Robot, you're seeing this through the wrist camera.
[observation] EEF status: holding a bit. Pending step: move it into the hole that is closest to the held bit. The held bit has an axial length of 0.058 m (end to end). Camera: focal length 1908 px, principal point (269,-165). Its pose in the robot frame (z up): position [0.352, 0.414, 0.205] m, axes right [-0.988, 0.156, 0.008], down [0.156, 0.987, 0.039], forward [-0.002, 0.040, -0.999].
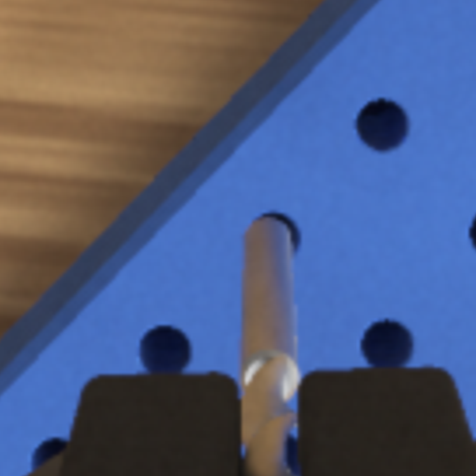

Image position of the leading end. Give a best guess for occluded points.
(267,239)
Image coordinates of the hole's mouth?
(272,238)
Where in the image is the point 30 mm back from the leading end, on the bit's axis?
(269,406)
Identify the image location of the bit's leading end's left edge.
(243,239)
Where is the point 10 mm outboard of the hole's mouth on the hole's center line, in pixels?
(274,273)
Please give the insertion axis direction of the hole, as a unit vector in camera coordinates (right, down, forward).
[-0.01, -0.04, 1.00]
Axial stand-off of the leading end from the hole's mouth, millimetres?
Unclear when looking along the axis: roughly 11 to 27 mm. A side view would help.
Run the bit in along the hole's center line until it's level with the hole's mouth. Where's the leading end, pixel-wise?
(266,197)
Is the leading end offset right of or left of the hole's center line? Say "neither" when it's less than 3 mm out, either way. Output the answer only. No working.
neither
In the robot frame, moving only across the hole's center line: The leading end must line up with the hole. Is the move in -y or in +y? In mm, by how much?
+y, 3.3 mm
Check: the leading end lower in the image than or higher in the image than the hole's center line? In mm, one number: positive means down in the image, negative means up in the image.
-3.2
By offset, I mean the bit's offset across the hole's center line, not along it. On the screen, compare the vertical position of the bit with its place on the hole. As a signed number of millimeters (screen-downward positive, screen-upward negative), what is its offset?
-3.2 mm
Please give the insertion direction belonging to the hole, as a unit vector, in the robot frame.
[0.00, 0.00, -1.00]
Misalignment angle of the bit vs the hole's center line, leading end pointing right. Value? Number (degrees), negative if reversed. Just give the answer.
+0.1
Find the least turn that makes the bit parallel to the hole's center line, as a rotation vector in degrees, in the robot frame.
[3, -1, 0]
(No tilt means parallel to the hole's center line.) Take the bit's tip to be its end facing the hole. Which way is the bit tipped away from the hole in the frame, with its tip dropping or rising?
rising
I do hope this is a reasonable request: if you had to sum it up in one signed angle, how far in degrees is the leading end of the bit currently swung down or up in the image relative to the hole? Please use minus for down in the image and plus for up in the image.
+3.2°
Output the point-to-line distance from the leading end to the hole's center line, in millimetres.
3.3 mm
